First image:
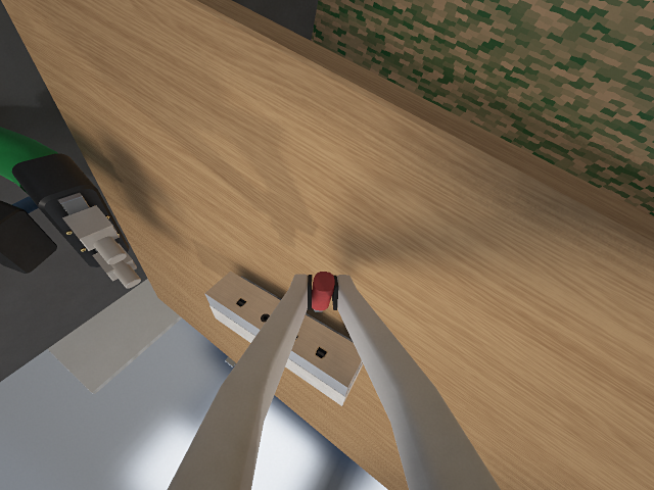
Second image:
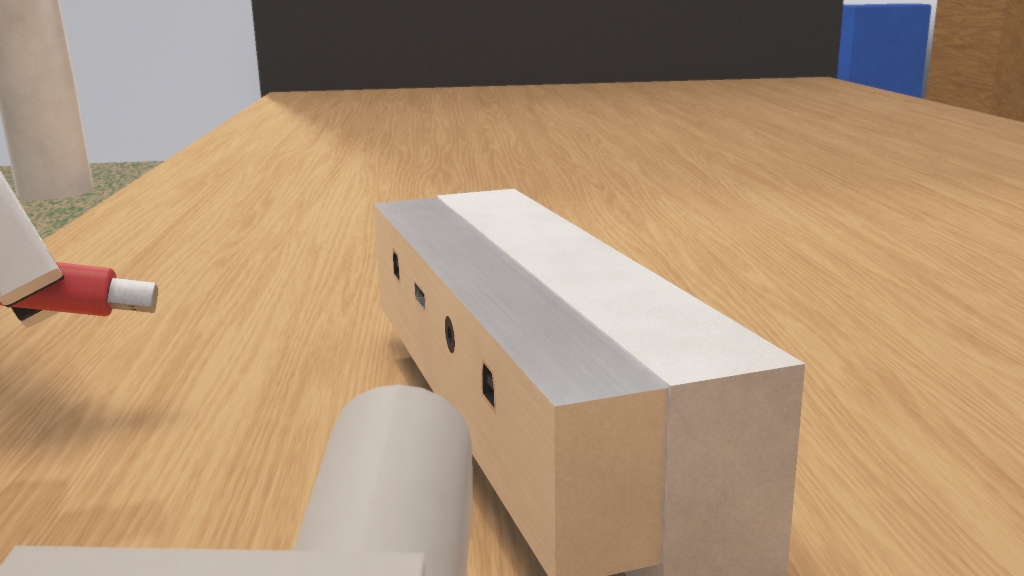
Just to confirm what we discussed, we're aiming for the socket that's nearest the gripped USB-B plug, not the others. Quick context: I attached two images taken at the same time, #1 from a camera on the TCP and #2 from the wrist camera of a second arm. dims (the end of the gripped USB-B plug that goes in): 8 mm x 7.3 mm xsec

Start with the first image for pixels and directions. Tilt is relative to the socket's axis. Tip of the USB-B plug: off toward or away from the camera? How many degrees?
Away, 14°

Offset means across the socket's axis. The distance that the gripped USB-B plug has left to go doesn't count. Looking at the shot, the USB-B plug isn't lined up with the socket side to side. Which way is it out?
Left

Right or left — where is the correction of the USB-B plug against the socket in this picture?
Right

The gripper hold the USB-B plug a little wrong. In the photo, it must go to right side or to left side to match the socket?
Right side

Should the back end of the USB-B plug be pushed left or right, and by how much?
Left, 3°

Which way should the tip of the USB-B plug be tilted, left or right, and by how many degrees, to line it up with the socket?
Right, 3 degrees

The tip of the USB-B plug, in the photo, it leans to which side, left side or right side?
left

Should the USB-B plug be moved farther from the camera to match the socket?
No

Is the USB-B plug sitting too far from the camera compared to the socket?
Yes

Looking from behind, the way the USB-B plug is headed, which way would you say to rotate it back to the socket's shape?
Clockwise.
